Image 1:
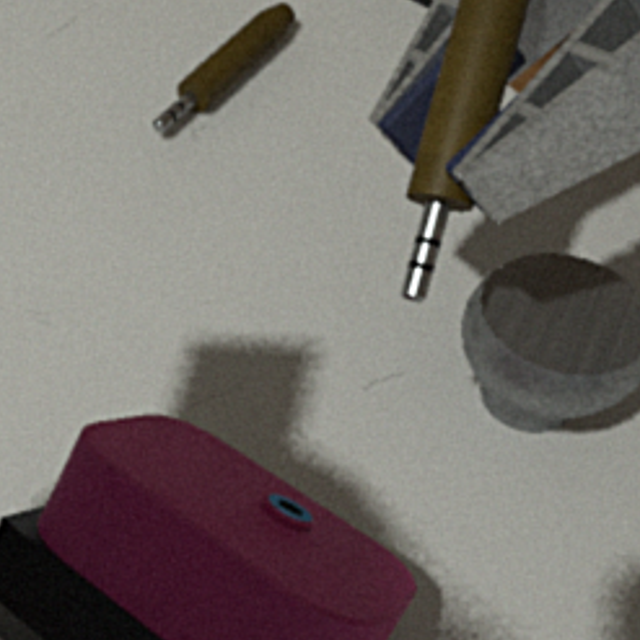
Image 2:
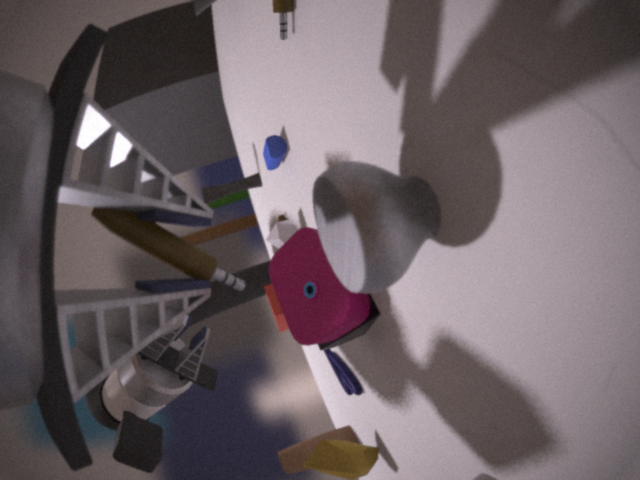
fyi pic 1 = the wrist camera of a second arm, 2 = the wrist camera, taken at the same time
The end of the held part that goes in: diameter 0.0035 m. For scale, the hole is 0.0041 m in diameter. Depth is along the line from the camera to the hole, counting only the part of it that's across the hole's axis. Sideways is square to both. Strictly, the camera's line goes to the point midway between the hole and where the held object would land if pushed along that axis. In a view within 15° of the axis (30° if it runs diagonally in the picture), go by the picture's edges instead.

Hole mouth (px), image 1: (290, 507)
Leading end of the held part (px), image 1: (411, 300)
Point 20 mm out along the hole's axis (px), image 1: (355, 391)
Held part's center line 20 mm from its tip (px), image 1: (450, 160)
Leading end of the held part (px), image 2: (243, 286)
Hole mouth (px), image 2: (309, 289)
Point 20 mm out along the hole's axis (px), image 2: (274, 288)
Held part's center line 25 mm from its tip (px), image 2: (180, 254)
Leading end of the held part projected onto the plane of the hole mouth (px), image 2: (311, 289)
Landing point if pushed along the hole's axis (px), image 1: (294, 508)
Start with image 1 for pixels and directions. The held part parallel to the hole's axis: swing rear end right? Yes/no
Yes
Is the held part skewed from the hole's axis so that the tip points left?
No
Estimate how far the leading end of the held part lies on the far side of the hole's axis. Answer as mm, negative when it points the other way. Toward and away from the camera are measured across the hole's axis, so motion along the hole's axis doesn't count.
0.6
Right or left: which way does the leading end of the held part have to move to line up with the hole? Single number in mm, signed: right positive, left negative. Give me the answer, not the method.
-0.6
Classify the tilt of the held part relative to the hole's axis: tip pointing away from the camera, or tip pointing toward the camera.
Toward
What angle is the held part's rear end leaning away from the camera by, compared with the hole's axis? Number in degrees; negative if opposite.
13
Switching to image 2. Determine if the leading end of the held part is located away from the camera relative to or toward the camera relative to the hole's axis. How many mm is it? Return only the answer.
0.8 mm toward
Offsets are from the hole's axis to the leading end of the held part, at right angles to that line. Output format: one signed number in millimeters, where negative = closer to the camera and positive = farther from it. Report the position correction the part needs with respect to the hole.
0.8
